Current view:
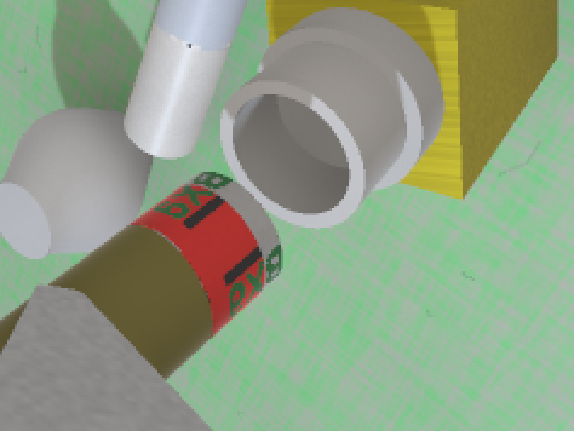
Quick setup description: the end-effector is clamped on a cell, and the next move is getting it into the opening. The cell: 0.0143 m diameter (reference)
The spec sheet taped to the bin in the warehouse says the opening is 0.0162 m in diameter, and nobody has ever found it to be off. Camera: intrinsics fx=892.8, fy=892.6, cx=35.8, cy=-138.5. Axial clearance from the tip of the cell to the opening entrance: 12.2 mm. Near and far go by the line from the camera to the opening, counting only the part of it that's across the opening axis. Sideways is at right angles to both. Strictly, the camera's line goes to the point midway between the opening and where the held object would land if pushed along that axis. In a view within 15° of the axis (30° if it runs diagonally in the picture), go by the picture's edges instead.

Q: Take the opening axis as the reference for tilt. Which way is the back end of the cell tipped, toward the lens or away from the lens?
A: Away from the lens
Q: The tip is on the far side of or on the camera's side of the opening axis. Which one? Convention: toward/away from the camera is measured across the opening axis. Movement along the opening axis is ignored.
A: Far side
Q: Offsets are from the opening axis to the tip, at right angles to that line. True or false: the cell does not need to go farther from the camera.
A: True
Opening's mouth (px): [288, 154]
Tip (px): [234, 226]
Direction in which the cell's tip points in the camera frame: [0.76, -0.28, 0.59]
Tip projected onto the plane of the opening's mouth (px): [282, 177]
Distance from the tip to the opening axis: 3.8 mm
